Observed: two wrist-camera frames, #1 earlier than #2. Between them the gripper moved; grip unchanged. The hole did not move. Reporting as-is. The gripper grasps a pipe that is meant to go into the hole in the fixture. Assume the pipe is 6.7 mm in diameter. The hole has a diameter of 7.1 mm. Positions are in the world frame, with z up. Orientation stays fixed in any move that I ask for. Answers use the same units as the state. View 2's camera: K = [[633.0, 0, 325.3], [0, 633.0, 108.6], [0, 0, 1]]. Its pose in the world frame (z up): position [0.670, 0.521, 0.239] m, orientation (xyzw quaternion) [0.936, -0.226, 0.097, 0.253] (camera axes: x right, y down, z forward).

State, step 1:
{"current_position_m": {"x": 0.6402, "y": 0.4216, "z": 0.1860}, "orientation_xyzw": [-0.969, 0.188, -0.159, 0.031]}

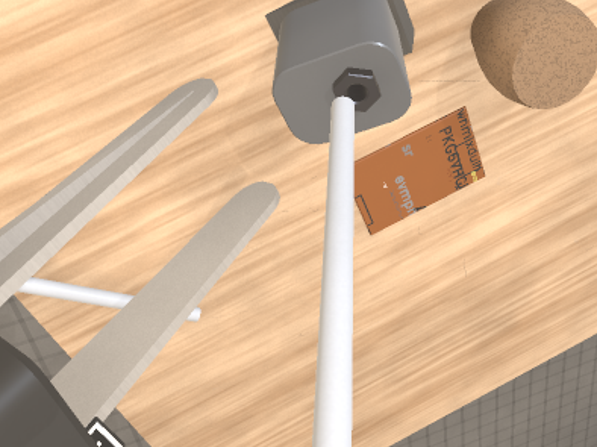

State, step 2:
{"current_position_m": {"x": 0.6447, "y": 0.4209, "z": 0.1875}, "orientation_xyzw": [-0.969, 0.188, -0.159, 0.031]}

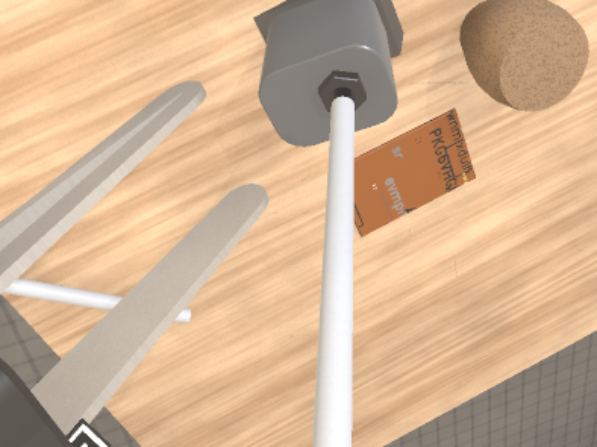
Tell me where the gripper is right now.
{"x": 0.6447, "y": 0.4209, "z": 0.1875}

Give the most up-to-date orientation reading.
[-0.969, 0.188, -0.159, 0.031]
